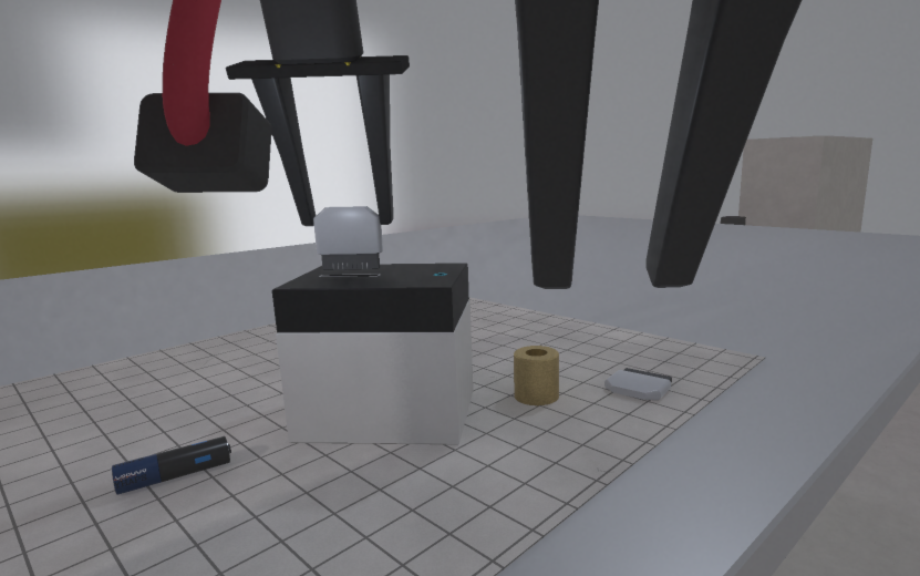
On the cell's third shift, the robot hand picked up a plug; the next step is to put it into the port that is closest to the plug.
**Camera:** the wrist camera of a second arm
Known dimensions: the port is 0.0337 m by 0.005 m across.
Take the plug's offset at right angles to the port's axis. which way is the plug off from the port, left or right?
right
